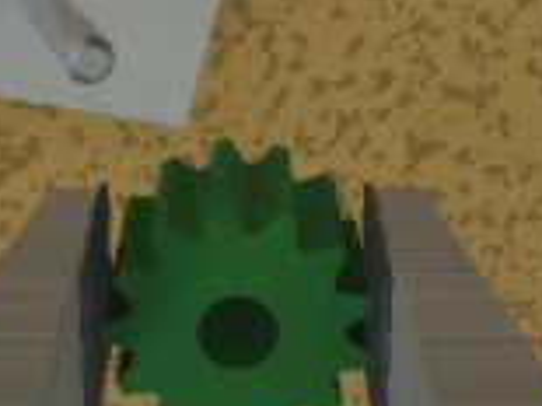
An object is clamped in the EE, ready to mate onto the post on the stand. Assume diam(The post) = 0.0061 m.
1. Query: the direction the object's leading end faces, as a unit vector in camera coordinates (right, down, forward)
[-0.01, -0.36, 0.93]

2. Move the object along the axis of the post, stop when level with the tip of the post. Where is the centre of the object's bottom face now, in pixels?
[102, 78]

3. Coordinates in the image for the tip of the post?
[92, 62]

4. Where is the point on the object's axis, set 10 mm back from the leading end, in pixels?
[238, 302]

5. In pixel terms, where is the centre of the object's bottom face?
[238, 253]

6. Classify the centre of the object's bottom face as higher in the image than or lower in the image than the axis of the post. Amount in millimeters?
2 mm lower

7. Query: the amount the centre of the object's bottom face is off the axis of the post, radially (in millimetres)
2
